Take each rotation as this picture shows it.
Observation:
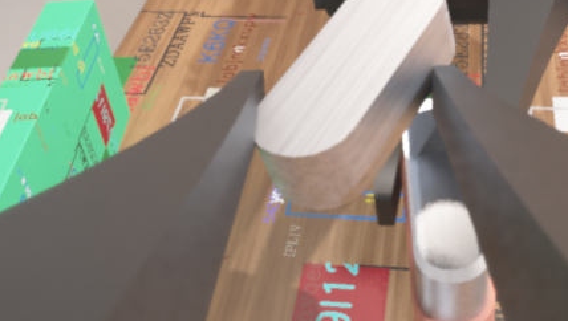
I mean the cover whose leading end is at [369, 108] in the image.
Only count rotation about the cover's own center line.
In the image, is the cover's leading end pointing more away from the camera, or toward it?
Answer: Away

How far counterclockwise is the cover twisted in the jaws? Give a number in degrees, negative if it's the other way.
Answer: -32
